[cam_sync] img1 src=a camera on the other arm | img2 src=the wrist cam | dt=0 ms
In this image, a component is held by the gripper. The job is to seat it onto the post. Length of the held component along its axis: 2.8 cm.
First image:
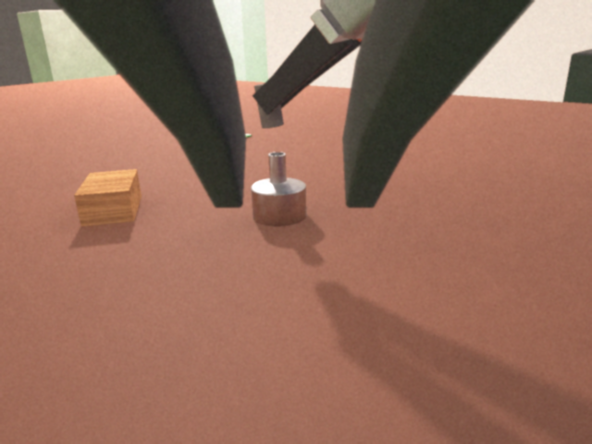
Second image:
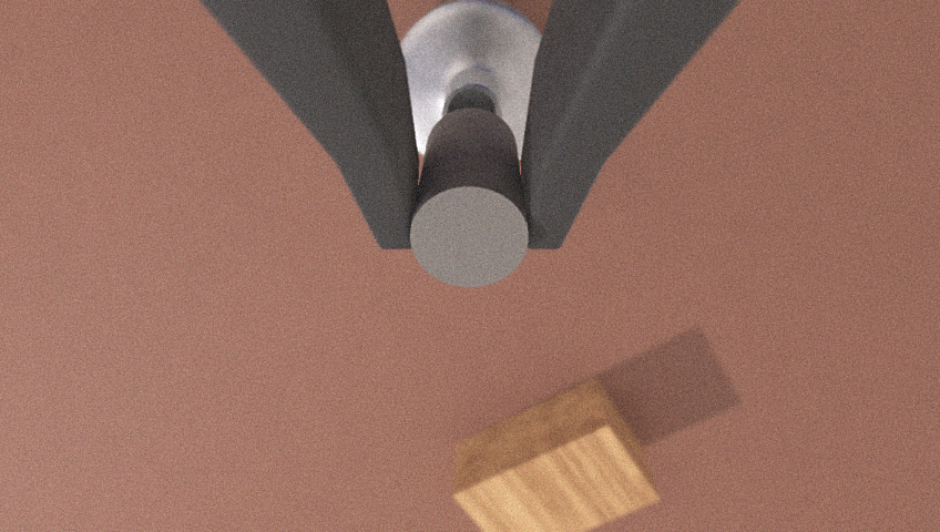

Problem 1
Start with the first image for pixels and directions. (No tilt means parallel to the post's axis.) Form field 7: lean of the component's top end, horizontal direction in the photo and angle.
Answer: Left, 7°
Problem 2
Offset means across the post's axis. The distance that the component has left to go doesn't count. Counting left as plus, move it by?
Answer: -1.8 mm
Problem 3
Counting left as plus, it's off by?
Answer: 1.8 mm
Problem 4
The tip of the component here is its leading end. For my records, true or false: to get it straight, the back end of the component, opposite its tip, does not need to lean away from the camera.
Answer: True
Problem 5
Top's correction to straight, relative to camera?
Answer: 3° toward the camera.
